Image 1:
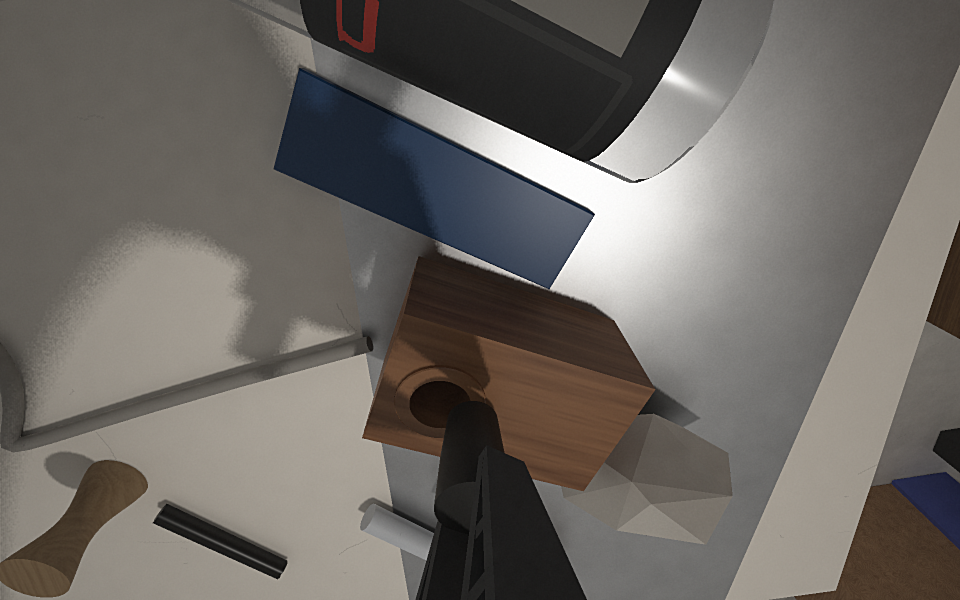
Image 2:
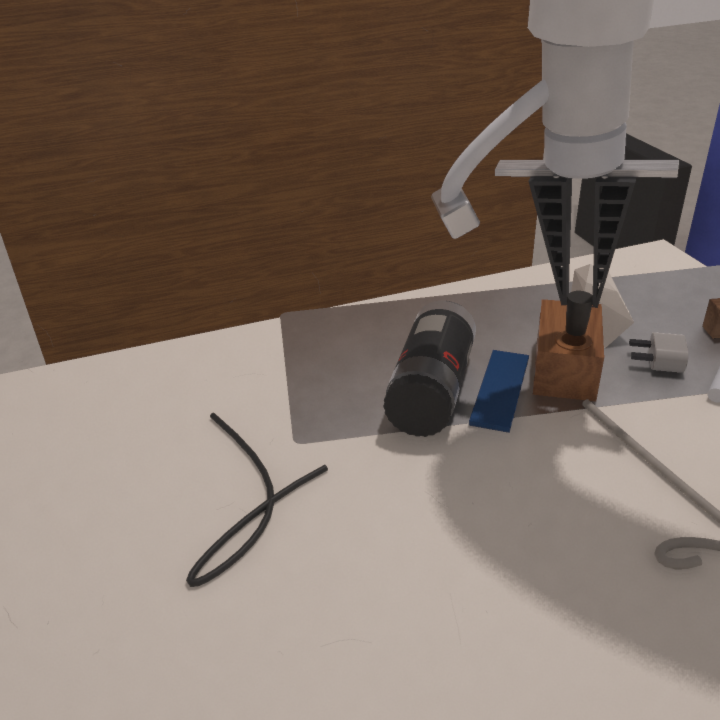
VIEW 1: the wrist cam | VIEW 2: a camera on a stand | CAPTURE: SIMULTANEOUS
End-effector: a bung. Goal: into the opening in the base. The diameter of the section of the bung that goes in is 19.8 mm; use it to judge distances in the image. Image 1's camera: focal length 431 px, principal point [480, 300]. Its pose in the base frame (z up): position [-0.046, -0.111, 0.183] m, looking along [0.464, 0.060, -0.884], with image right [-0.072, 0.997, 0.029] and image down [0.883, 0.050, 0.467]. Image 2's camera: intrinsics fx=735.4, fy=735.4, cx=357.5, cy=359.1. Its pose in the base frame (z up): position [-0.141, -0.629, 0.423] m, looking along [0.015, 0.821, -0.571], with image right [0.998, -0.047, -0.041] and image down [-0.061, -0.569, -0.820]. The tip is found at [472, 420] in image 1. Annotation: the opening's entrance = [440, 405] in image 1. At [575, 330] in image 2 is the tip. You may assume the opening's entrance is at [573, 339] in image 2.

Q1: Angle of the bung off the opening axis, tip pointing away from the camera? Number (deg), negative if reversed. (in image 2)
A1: 1

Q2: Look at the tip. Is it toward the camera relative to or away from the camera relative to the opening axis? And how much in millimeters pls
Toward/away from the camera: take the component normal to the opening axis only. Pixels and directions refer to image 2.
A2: Away, 12.1 mm

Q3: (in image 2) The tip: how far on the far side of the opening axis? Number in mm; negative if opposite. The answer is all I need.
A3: 12.1
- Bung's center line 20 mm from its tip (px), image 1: [472, 468]
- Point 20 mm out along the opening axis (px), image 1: [436, 452]
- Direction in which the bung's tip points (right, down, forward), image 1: [-0.02, -0.46, 0.89]
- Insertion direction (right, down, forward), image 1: [-0.03, -0.47, 0.88]
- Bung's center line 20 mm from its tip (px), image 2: [578, 310]
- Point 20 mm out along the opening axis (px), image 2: [576, 319]
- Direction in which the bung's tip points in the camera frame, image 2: [0.05, 0.81, 0.58]
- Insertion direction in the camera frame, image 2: [0.04, 0.82, 0.57]
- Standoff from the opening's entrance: 1.6 mm
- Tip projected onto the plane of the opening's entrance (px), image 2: [575, 332]
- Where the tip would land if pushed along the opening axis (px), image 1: [472, 417]
